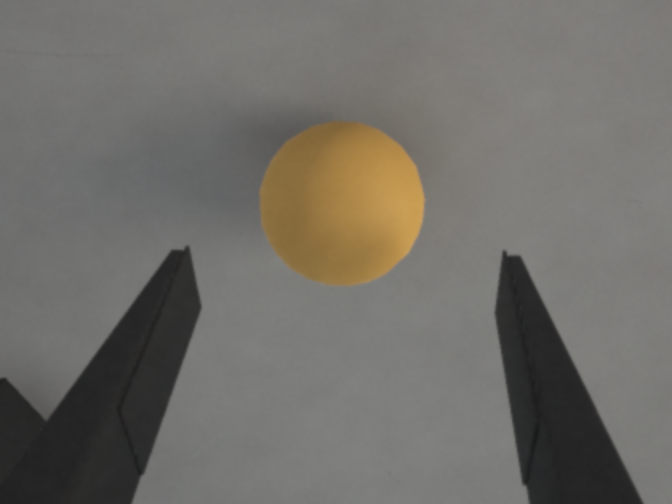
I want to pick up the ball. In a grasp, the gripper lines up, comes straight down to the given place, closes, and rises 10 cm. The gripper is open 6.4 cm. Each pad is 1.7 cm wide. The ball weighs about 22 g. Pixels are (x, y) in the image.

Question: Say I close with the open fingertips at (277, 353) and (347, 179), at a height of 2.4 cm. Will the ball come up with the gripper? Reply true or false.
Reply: false
